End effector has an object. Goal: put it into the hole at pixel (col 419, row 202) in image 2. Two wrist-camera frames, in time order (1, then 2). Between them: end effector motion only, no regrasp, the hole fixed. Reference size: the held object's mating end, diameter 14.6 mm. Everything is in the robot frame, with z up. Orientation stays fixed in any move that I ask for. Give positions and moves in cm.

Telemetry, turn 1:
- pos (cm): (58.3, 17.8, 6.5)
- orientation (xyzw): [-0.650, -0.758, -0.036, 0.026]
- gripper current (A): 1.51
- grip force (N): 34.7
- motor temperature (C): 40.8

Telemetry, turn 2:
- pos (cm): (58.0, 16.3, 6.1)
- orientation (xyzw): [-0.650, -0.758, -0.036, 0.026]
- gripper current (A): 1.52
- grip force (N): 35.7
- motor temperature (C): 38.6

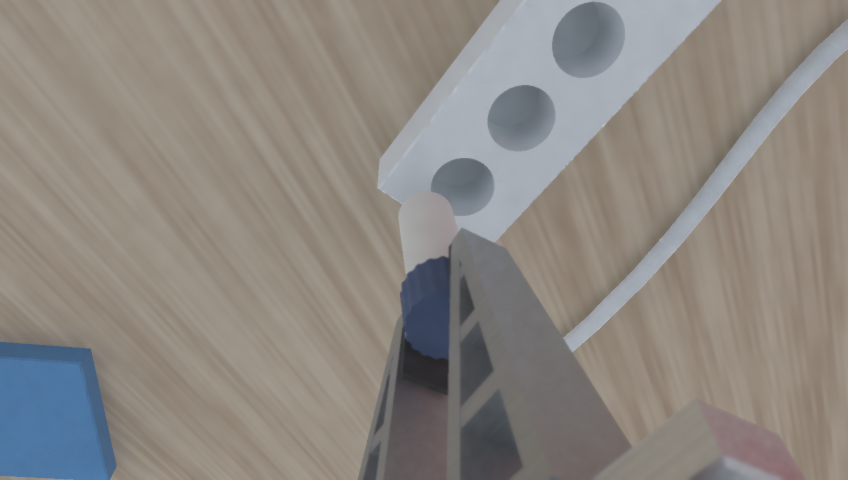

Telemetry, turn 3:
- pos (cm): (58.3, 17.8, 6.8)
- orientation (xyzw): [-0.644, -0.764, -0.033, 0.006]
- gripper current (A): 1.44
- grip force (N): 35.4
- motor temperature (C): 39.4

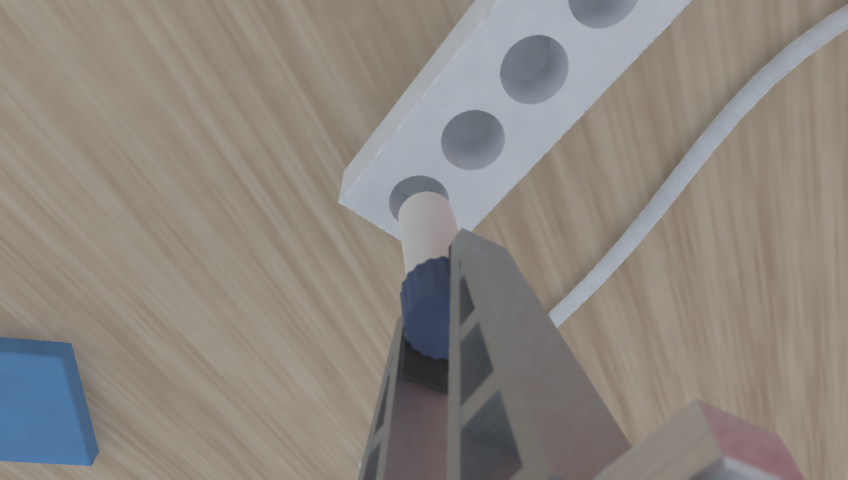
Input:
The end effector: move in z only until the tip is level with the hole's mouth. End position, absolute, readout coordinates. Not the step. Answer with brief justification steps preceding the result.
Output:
Now at (58.3, 17.8, 6.8)
Move by (0.0, 0.0, -1.3)
x: 58.3 + 0.0 = 58.3
y: 17.8 + 0.0 = 17.8
z: 6.8 - 1.3 = 5.5
Answer: (58.3, 17.8, 5.5)
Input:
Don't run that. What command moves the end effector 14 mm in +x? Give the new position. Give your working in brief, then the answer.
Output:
Now at (58.3, 17.8, 6.8)
Move by (1.4, 0.0, 0.0)
x: 58.3 + 1.4 = 59.7
y: 17.8 + 0.0 = 17.8
z: 6.8 + 0.0 = 6.8
Answer: (59.7, 17.8, 6.8)
